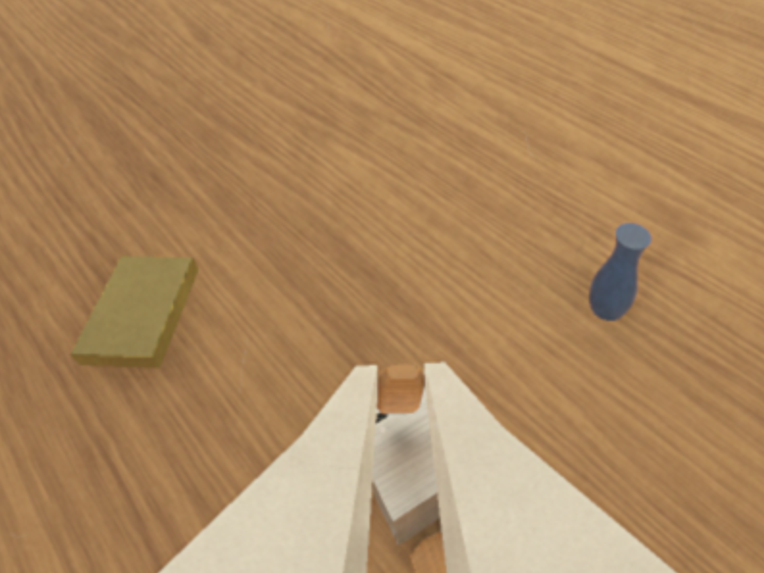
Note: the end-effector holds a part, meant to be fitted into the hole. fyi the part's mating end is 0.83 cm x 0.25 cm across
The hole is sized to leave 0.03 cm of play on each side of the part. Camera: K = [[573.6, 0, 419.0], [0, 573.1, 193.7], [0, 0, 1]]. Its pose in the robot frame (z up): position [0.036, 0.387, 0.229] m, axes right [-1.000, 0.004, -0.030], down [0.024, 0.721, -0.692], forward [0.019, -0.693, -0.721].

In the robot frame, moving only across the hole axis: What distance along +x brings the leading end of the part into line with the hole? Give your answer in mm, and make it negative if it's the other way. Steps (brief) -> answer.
Move right ≈ -7.1 mm, along [-0.98, -0.20, 0.00]
Move to the far side ≈ 2.6 mm, along [0.20, -0.98, 0.00]
x: -7.1 × -0.98 + 2.6 × 0.2 = 7.5 mm
Answer: 7.5
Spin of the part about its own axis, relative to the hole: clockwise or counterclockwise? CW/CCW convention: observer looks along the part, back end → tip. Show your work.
Across its tip, its midline runs from [384, 410] to [408, 410]
Matched to the hole, that would run from [385, 416] to [407, 404]
So it's rolled about 27° clockwise
Answer: Clockwise
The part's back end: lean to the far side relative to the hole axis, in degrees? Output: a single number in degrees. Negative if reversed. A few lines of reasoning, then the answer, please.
Tip at [396, 410]
30 mm back along its center line: [402, 375]
If it were straight, that would be at [390, 368]
The difference has a component of 8.7 px to the near side
At about 3.13 px/mm, that's 8.7 / 3.13 = 2.8 mm
Its back end leans asin(2.8 / 30) = 5° that way, so its tip points to the far side
Answer: -5
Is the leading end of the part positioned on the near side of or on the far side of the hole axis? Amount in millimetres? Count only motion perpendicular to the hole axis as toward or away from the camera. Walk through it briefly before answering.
Tip at [396, 410], hole at [376, 418]
Gap along the axis ≈ 9.0 mm
Pushed straight in, it lands at [398, 421]
Its miss has a component of 7.4 px to the near side
Scale that way ≈ 2.82 px/mm
Offset = 7.4 / 2.82 = 2.6 mm
Answer: Near side, 2.6 mm
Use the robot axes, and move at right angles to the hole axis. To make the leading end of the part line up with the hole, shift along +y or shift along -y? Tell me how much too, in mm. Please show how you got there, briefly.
Move right ≈ -7.1 mm, along [-0.98, -0.20, 0.00]
Move to the far side ≈ 2.6 mm, along [0.20, -0.98, 0.00]
y: -7.1 × -0.2 + 2.6 × -0.98 = -1.1 mm
Answer: -y, 1.1 mm
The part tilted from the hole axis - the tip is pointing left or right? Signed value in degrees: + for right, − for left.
-6
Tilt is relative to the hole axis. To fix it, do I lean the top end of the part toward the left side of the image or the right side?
Left side
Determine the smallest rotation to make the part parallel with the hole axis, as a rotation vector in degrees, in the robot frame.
[4, 7, 0]
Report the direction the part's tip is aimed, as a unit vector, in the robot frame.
[0.12, -0.07, -0.99]
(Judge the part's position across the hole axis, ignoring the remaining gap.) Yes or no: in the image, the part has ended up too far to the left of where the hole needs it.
No
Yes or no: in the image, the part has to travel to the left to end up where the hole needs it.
Yes
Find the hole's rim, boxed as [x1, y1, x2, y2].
[364, 410, 388, 427]
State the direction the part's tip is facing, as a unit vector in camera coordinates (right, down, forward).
[-0.09, 0.64, 0.76]
